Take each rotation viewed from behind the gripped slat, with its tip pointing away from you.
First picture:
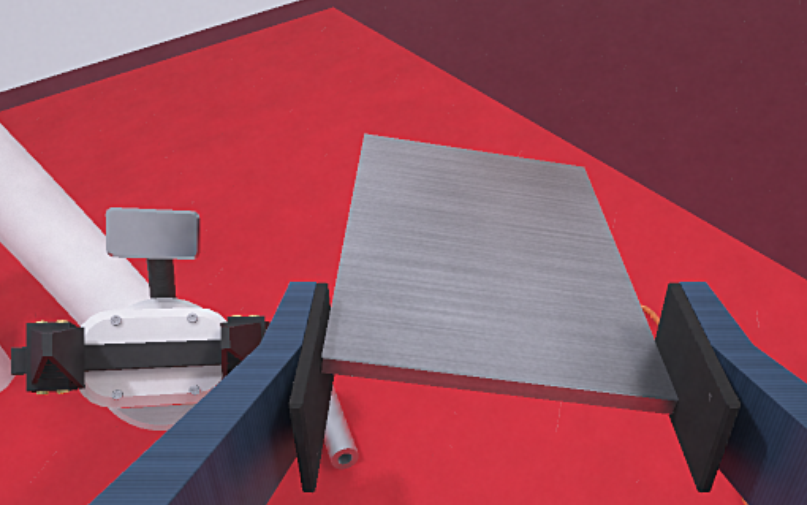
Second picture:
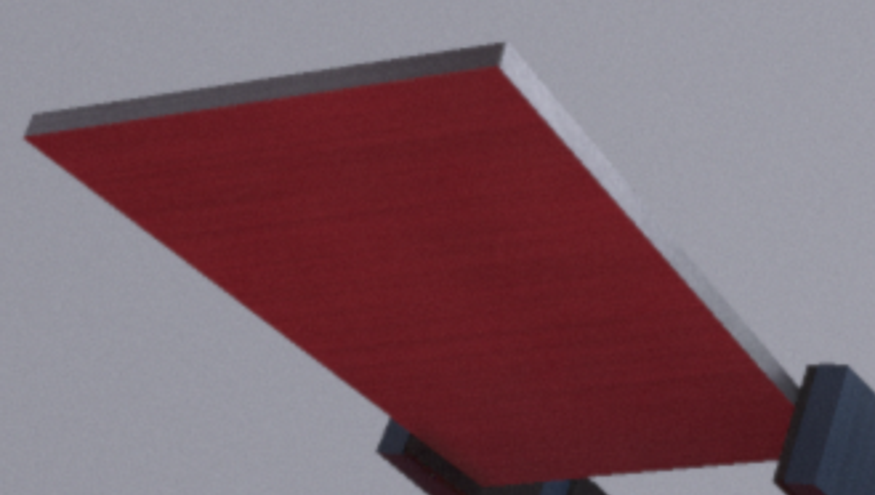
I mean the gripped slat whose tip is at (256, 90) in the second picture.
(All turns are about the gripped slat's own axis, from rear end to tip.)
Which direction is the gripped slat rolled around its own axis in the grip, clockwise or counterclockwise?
clockwise
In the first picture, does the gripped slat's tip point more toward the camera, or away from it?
away
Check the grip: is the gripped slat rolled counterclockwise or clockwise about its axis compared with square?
clockwise
